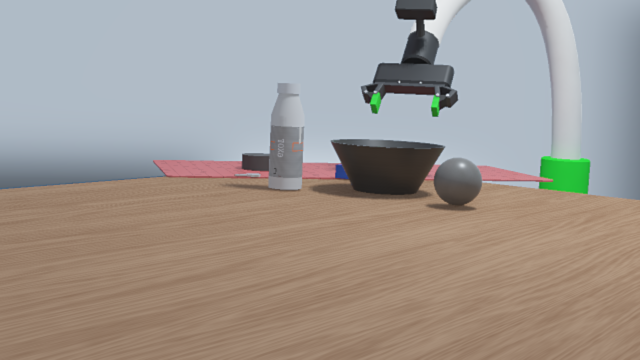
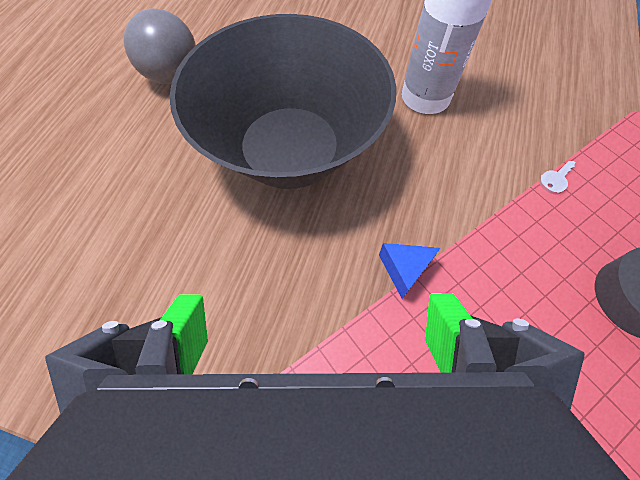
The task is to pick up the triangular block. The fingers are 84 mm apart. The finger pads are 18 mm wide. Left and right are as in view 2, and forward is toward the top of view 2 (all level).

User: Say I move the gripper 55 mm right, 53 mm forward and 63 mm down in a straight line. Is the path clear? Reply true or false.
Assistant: true
